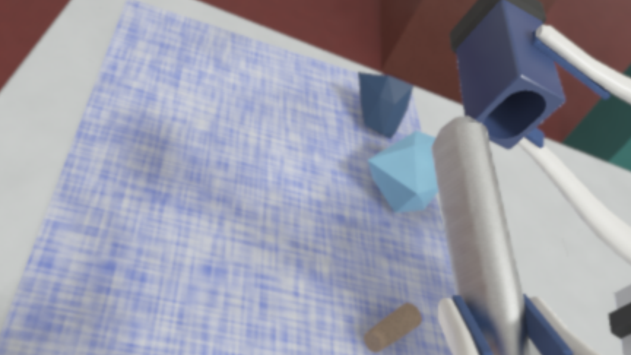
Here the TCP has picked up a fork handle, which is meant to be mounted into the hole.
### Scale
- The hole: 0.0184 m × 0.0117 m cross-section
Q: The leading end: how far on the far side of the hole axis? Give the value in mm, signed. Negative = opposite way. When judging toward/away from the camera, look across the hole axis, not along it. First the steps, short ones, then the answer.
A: Leading end at (455, 126), hole at (514, 115)
Gap along the axis ≈ 9.1 mm
Pushed straight in, it lands at (453, 102)
Its miss has a component of 22.0 px closer to the camera
Scale that way ≈ 2.81 px/mm
Offset = 22.0 / 2.81 = 7.8 mm
Final answer: -7.8
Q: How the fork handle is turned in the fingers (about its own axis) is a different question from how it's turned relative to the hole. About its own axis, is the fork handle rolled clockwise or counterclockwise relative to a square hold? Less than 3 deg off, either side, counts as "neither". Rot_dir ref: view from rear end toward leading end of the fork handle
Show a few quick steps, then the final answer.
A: Across its leading end, its midline runs from (446, 123) to (464, 128)
Square in the fingers, that would run from (444, 126) to (467, 125)
So it's rolled about 29° clockwise
Final answer: Clockwise
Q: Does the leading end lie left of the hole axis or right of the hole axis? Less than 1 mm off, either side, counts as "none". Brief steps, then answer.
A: Leading end at (455, 126), hole at (514, 115)
Gap along the axis ≈ 9.1 mm
Pushed straight in, it lands at (453, 102)
Its miss has a component of 58.3 px left
Scale that way ≈ 3.89 px/mm
Offset = 58.3 / 3.89 = 15.0 mm
Final answer: Left
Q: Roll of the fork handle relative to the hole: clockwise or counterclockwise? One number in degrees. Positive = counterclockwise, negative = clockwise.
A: 1
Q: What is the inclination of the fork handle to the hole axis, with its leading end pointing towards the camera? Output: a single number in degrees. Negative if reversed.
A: 17
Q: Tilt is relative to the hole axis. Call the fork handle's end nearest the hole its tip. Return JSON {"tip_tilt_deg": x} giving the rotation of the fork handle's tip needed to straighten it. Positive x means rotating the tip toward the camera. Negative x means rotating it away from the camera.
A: {"tip_tilt_deg": -17}
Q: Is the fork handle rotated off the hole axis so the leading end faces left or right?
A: Left
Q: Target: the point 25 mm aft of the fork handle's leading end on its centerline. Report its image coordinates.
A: (473, 216)
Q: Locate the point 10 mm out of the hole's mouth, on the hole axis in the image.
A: (519, 141)
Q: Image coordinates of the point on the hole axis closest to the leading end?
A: (519, 138)
